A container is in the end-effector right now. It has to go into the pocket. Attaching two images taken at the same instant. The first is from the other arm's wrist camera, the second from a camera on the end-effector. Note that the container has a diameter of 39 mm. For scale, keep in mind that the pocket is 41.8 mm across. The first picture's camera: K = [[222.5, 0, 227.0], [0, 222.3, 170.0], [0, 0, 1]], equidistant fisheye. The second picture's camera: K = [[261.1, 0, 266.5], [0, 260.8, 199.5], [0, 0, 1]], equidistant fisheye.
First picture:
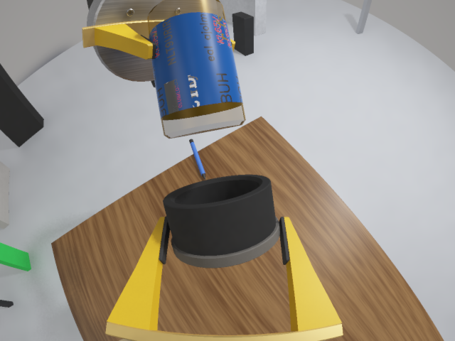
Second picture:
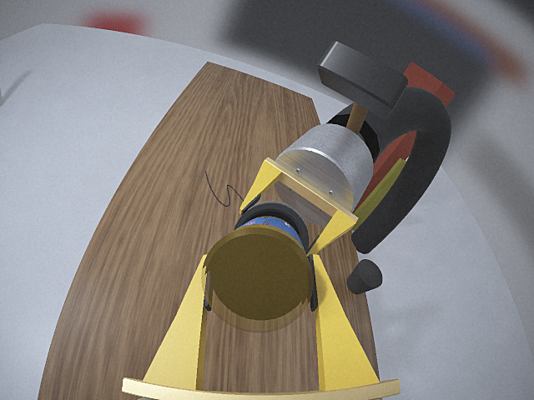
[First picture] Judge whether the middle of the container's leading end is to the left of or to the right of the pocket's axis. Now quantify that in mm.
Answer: 0 mm
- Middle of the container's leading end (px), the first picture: [205, 131]
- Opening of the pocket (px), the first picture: [216, 188]
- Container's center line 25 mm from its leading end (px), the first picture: [196, 80]
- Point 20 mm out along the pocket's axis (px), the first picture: [208, 147]
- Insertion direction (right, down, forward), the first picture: [0.18, 0.97, 0.16]
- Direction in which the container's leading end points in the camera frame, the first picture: [0.18, 0.97, 0.17]
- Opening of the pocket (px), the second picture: [270, 241]
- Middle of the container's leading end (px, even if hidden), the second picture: [267, 249]
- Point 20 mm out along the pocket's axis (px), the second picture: [268, 247]
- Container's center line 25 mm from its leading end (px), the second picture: [264, 259]
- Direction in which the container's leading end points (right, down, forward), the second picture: [0.06, 0.00, 1.00]
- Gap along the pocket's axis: 28 mm
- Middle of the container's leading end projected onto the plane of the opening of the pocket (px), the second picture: [270, 242]
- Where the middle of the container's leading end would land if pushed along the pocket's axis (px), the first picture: [216, 188]
